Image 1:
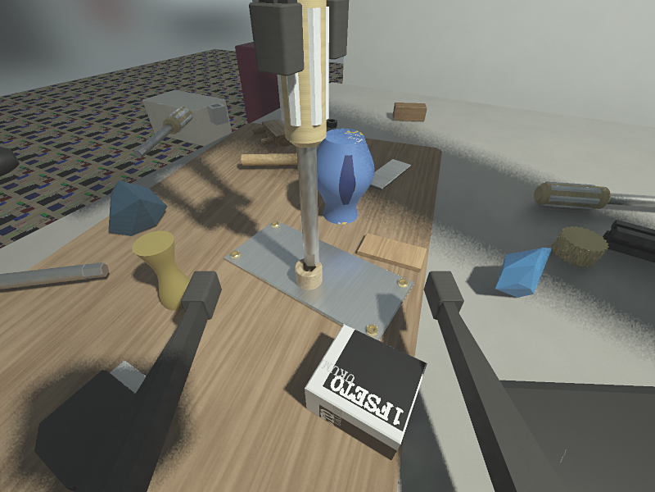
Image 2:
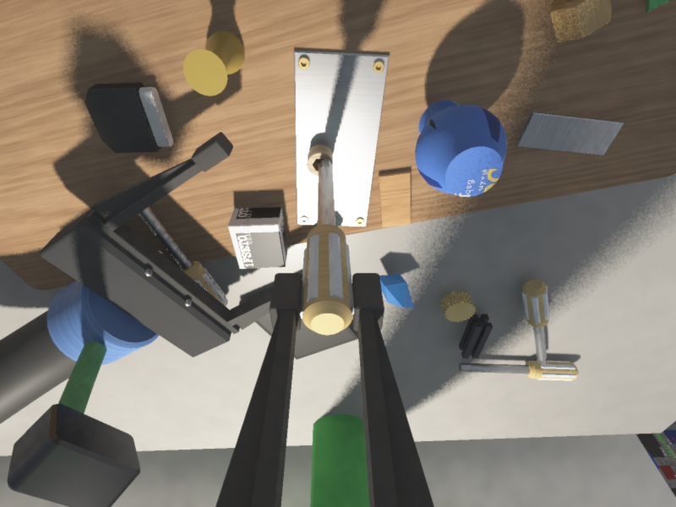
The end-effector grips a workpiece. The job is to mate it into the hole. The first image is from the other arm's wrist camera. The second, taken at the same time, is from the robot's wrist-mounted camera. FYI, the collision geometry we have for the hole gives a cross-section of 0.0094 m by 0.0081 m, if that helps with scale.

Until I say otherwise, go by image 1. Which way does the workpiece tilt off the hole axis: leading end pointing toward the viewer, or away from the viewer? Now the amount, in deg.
1 degree toward
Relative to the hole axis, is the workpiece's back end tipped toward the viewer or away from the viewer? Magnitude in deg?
1 degree away
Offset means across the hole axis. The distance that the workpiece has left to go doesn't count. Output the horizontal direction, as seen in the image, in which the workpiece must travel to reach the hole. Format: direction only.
left
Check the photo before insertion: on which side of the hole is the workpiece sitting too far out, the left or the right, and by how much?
The right, 2.0 mm
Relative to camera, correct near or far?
Near
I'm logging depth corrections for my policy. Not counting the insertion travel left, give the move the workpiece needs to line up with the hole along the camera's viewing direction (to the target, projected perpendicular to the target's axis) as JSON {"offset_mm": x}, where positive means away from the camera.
{"offset_mm": -2.8}
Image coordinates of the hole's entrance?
(308, 266)
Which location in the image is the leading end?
(311, 262)
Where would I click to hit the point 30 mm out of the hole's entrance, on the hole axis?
(306, 225)
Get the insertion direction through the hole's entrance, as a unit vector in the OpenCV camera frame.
[0.00, 0.74, 0.68]
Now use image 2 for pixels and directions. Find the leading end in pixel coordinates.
(325, 165)
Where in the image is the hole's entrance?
(319, 164)
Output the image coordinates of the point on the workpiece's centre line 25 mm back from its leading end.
(325, 185)
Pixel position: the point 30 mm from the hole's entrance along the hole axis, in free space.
(318, 190)
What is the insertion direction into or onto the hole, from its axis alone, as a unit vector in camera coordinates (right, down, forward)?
[-0.01, -0.65, 0.76]
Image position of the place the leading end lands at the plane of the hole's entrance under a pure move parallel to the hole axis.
(325, 164)
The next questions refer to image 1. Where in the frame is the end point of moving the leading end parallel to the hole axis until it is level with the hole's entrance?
(311, 263)
